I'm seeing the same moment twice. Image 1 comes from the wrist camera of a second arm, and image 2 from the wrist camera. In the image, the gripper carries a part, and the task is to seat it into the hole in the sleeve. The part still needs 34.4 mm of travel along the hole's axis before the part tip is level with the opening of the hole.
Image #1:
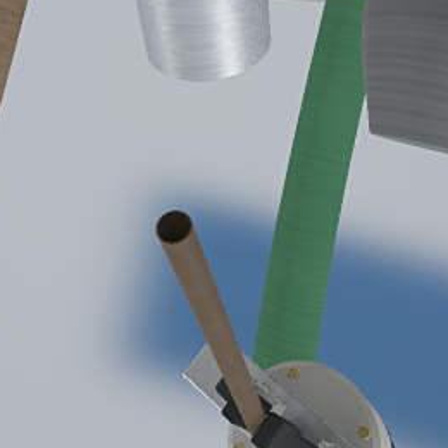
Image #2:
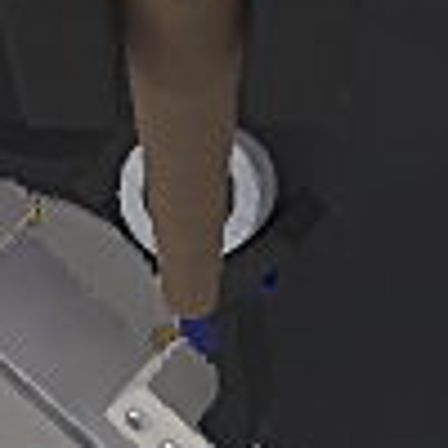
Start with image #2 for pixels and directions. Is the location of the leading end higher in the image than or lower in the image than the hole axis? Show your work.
Leading end at (190, 291), hole at (188, 193)
Gap along the axis ≈ 34.4 mm
Pushed straight in, it lands at (219, 270)
Its miss has a component of 77.1 px toward the bottom of the picture
Scale that way ≈ 7.44 px/mm
Offset = 77.1 / 7.44 = 10.4 mm
=> Lower

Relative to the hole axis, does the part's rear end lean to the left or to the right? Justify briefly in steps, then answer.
Leading end at (190, 291)
50 mm back along its center line: (188, 224)
If it were straight, that would be at (128, 336)
The difference has a component of 59.6 px to the right
At about 10.91 px/mm, that's 59.6 / 10.91 = 5.5 mm
Its rear end leans asin(5.5 / 50) = 6° that way, so its leading end points to the left
=> Right

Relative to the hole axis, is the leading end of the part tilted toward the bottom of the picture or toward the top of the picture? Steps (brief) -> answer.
Leading end at (190, 291)
50 mm back along its center line: (188, 224)
If it were straight, that would be at (128, 336)
The difference has a component of 111.5 px toward the top of the picture
At about 10.93 px/mm, that's 111.5 / 10.93 = 10.2 mm
Its rear end leans asin(10.2 / 50) = 12° that way, so its leading end points toward the bottom of the picture
=> Down

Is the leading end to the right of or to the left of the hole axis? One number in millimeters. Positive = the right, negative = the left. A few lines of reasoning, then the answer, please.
Leading end at (190, 291), hole at (188, 193)
Gap along the axis ≈ 34.4 mm
Pushed straight in, it lands at (219, 270)
Its miss has a component of 30.4 px to the right
Scale that way ≈ 7.4 px/mm
Offset = 30.4 / 7.4 = 4.1 mm
=> 4.1
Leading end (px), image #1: (173, 227)
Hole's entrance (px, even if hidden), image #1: (208, 45)
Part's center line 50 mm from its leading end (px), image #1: (217, 331)
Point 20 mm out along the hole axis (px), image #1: (221, 142)
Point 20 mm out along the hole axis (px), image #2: (170, 198)
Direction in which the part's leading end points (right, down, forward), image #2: [-0.03, 0.00, 1.00]
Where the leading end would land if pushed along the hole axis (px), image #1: (140, 70)
